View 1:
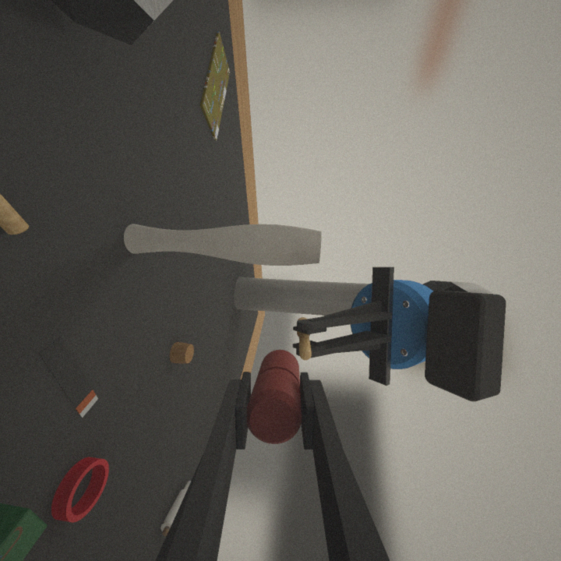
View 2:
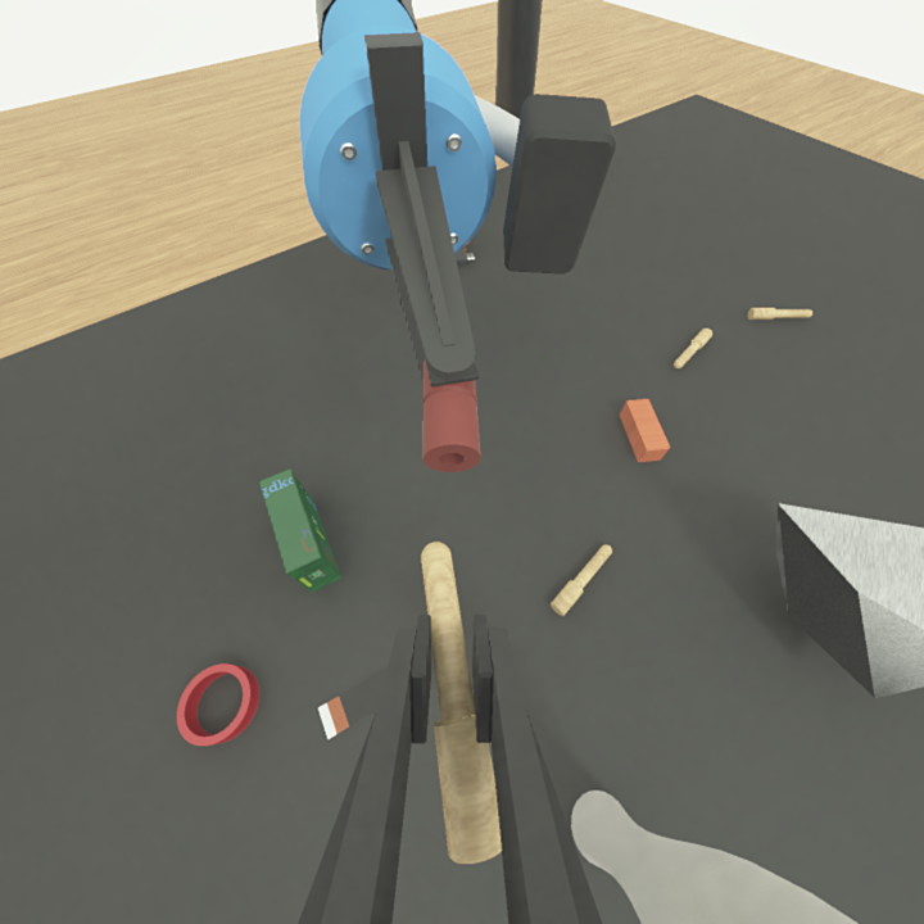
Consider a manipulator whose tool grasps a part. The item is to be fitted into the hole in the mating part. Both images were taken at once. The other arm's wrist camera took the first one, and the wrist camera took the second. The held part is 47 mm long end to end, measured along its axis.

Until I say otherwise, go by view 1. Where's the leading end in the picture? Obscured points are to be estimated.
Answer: [305, 357]
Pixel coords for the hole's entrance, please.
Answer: [280, 368]
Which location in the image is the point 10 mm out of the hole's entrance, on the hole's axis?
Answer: [281, 358]
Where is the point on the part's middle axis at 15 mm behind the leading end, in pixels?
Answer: [304, 343]
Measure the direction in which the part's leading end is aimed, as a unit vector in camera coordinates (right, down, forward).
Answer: [-0.06, 0.18, -0.98]
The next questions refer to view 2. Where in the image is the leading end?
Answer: [434, 543]
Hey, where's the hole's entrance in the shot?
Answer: [452, 459]
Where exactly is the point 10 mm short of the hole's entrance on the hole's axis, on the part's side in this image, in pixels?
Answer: [453, 496]
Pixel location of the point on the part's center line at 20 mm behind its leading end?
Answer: [449, 652]
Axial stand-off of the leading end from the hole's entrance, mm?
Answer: 24.7 mm
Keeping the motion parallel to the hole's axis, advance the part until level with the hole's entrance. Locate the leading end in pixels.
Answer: [433, 436]
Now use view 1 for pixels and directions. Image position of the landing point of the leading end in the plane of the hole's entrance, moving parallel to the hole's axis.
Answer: [308, 380]
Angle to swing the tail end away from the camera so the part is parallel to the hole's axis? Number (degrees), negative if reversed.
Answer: 7.1
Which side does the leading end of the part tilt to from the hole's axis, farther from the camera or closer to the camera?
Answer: farther
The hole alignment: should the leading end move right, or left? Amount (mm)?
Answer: 10.7 mm left
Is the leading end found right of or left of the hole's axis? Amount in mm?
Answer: 10.7 mm right
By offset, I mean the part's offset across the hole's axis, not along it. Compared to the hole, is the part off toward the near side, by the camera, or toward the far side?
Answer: Toward the far side, 4.6 mm.
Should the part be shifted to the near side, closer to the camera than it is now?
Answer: Yes
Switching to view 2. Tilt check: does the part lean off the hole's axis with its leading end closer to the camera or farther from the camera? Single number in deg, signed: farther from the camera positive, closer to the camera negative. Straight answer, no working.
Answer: 0.2
